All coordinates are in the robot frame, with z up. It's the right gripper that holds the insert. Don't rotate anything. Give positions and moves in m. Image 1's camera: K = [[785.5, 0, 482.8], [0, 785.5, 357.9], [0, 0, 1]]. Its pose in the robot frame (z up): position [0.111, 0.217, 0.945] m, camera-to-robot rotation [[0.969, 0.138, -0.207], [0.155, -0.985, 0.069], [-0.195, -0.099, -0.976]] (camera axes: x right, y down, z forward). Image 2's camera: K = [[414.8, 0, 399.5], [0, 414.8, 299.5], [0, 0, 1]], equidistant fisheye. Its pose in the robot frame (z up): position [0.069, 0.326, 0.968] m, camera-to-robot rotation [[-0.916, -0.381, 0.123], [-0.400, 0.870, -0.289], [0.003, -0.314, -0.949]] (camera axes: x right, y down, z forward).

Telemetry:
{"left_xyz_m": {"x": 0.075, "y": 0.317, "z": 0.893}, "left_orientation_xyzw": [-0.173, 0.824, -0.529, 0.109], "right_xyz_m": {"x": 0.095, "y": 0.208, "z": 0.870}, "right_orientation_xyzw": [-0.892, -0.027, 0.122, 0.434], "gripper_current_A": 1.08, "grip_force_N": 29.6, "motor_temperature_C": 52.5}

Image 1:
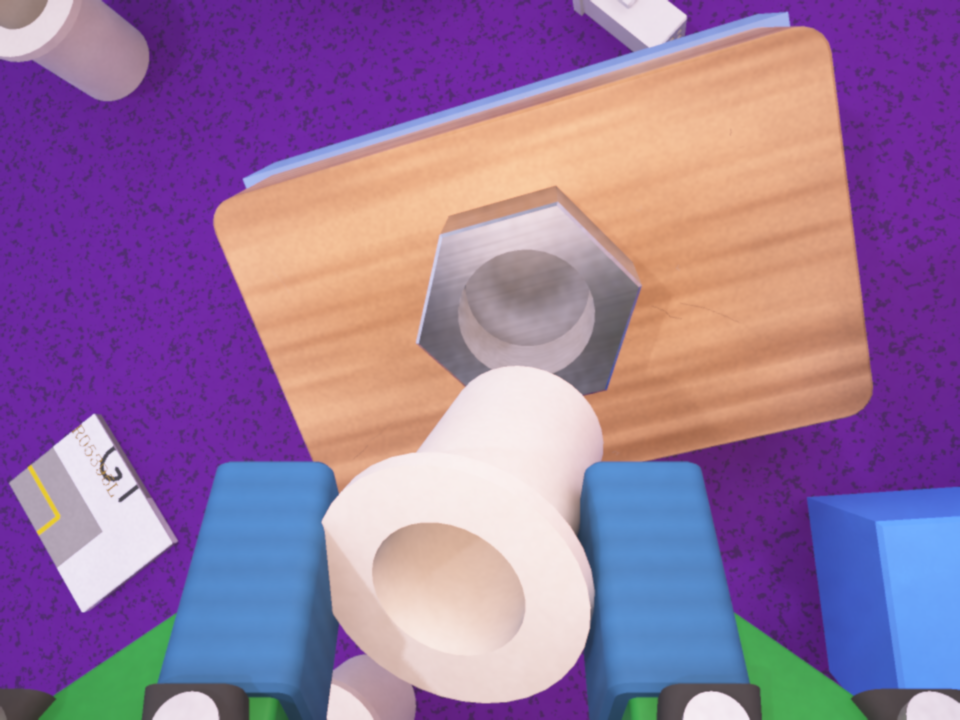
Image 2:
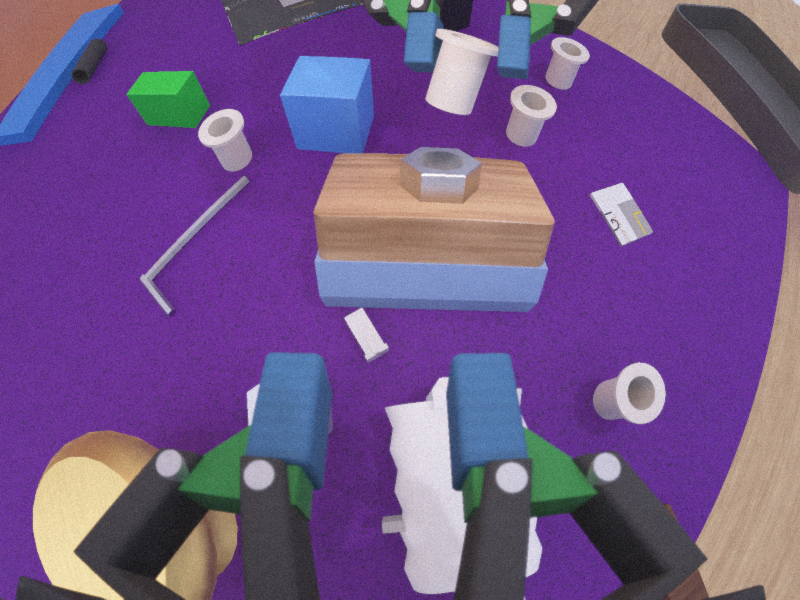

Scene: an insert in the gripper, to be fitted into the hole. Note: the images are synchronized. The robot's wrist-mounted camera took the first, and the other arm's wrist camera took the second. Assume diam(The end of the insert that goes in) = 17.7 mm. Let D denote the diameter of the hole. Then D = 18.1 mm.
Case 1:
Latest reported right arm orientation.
[-0.892, -0.027, 0.122, 0.434]

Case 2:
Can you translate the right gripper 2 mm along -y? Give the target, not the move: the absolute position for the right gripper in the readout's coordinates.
{"x": 0.095, "y": 0.206, "z": 0.870}

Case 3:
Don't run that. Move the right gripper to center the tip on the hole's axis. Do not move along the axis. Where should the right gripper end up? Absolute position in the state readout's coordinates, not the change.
{"x": 0.094, "y": 0.215, "z": 0.874}
